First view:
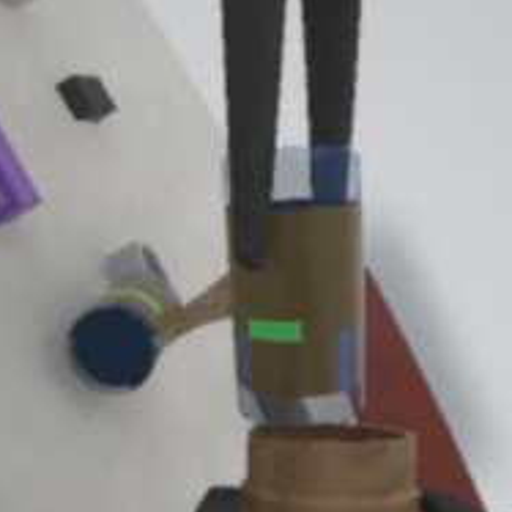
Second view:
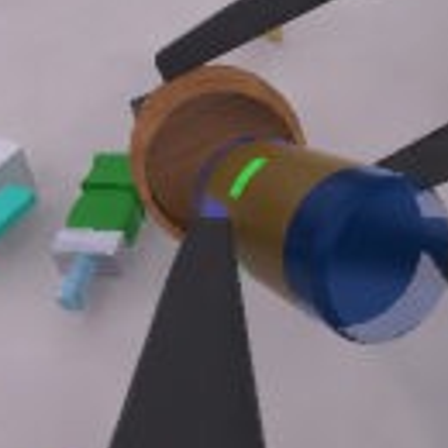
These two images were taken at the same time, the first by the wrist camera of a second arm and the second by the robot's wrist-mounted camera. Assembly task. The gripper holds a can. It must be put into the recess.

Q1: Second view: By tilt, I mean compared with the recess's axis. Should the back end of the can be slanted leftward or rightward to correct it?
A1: It should be slanted leftward.
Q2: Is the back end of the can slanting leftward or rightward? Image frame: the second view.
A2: It slants rightward.
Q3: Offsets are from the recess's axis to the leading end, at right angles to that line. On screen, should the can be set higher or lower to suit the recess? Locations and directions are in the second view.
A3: higher
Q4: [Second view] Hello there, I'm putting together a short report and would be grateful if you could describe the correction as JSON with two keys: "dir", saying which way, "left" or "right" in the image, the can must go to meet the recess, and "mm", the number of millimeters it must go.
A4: {"dir": "left", "mm": 5.2}
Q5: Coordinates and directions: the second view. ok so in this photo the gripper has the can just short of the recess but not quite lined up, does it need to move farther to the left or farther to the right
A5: farther to the left
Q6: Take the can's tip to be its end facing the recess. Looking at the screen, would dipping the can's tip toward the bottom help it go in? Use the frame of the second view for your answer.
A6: No
